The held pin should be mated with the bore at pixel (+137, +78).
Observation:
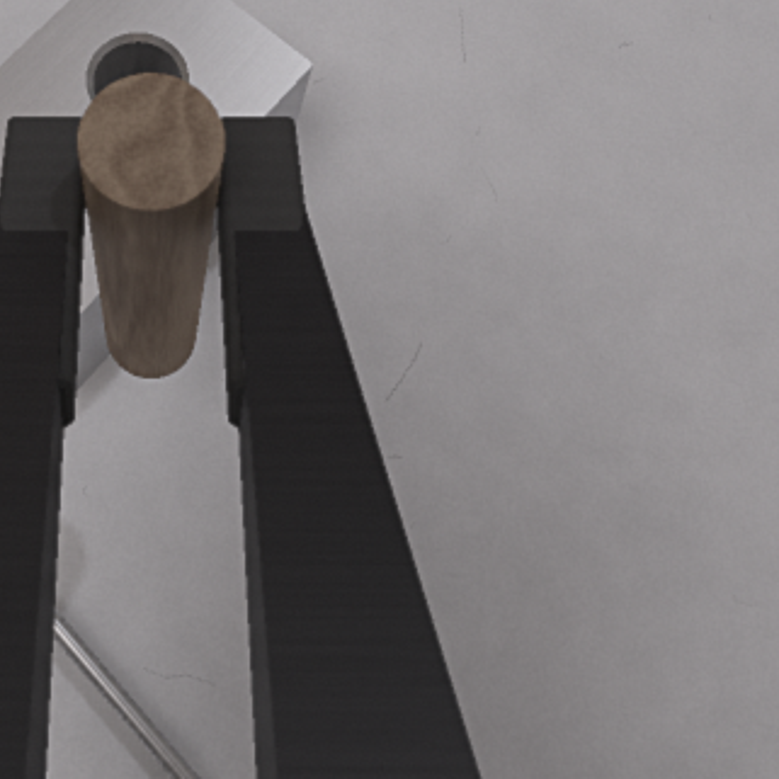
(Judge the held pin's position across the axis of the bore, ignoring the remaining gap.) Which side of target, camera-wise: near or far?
Near.
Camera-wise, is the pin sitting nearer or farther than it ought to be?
nearer
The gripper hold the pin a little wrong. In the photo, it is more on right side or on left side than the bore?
Right side
